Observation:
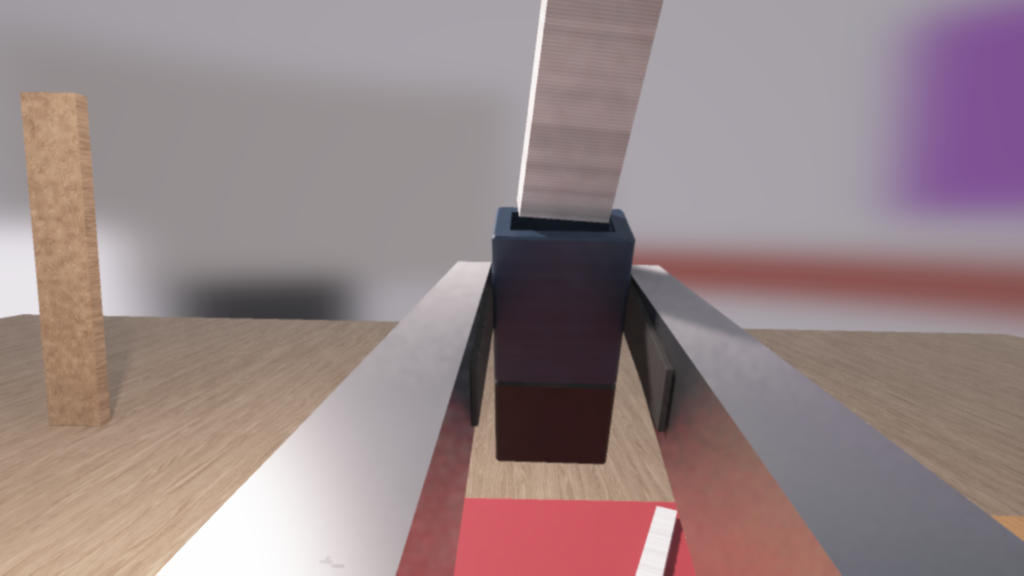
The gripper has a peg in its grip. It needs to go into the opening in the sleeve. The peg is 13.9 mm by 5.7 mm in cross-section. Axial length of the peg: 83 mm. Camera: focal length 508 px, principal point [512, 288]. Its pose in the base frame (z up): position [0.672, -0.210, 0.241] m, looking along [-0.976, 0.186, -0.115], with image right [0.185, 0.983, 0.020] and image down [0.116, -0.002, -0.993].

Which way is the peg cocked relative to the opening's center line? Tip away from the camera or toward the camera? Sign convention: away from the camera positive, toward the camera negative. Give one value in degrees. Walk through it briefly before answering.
If it were straight, the peg would be seen about 69° from end-on
It's seen about 64° from end-on
Its rear end leans 69 - 64 = 5° toward the camera, so its tip points away from the camera
So: +5

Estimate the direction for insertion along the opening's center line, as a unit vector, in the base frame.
[-0.38, 0.09, -0.92]

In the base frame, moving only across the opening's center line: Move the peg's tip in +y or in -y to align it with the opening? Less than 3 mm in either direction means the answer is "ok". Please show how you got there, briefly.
Move right ≈ 0.0 mm, along [0.28, 0.96, -0.02]
Move away from the camera ≈ -1.6 mm, along [-0.88, 0.26, 0.39]
y: 0.0 × 0.96 + -1.6 × 0.26 = -0.4 mm
So: ok

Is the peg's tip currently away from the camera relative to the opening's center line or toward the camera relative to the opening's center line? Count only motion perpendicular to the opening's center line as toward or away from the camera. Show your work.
Tip at [562, 210], opening at [561, 221]
Gap along the axis ≈ 1.2 mm
Pushed straight in, it lands at [561, 217]
Its miss has a component of 3.8 px away from the camera
Scale that way ≈ 2.35 px/mm
Offset = 3.8 / 2.35 = 1.6 mm
So: away

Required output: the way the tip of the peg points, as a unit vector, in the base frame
[-0.50, 0.00, -0.87]

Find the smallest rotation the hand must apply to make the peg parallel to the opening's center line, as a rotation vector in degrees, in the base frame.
[4, -8, -2]

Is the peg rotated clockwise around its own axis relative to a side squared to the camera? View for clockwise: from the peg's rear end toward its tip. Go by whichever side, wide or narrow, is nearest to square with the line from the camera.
no

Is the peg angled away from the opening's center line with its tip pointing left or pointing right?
left

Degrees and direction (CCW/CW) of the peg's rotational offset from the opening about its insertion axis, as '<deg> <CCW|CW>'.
5 CCW

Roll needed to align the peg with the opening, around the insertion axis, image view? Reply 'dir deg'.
cw 5

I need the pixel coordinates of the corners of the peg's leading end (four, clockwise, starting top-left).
[517, 199], [601, 205], [608, 222], [519, 216]

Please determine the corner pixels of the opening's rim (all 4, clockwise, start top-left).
[511, 211], [609, 213], [616, 232], [509, 230]

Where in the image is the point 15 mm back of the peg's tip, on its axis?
[579, 115]

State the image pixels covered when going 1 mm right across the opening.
6.4

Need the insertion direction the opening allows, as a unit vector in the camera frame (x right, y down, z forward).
[0.00, 0.87, 0.49]

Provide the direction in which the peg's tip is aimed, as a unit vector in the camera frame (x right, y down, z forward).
[-0.11, 0.80, 0.59]

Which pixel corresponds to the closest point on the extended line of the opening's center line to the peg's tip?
[561, 214]
